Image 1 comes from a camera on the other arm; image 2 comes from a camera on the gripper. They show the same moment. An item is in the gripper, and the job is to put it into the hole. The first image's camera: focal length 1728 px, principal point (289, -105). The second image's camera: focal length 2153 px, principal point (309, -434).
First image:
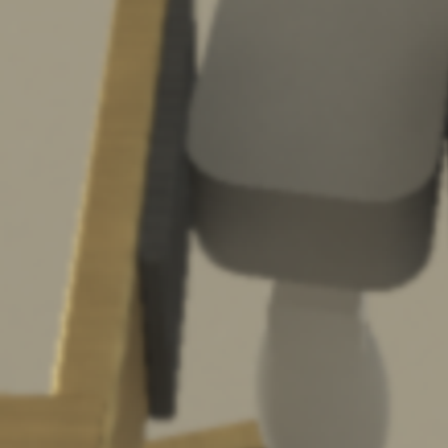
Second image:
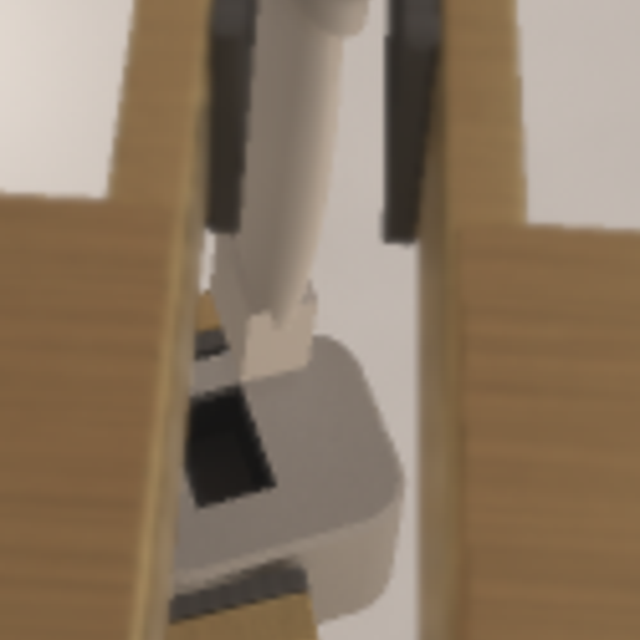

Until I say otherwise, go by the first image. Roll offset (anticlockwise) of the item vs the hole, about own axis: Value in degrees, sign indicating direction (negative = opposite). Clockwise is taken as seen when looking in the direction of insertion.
-1

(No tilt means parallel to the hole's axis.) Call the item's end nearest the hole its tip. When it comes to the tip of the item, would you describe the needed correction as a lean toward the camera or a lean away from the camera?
Away

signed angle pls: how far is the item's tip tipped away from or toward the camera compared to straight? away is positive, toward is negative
-2°

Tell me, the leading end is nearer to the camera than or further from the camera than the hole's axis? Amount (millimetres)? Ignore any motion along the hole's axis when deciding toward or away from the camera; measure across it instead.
further, 3 mm

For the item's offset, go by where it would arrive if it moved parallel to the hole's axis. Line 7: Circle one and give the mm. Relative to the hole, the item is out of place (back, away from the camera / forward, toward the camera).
Back, away from the camera, 3 mm

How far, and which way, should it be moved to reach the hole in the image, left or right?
2 mm right

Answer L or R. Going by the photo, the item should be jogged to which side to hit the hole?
R
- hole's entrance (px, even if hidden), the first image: (333, 192)
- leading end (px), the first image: (318, 284)
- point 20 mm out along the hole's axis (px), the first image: (333, 298)
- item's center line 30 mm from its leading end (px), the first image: (321, 408)
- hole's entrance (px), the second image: (219, 444)
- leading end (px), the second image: (257, 330)
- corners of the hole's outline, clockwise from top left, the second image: (169, 406), (236, 388), (270, 483), (200, 503)
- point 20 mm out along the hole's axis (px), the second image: (227, 326)
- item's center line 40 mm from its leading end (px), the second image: (297, 45)
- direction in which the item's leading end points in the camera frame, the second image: [-0.10, 0.82, 0.56]
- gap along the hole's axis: 21 mm
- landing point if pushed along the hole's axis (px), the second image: (246, 456)
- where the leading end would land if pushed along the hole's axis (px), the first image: (316, 171)

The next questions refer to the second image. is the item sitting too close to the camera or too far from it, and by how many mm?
too close to the camera, 1 mm

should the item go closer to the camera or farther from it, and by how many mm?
farther from the camera, 1 mm
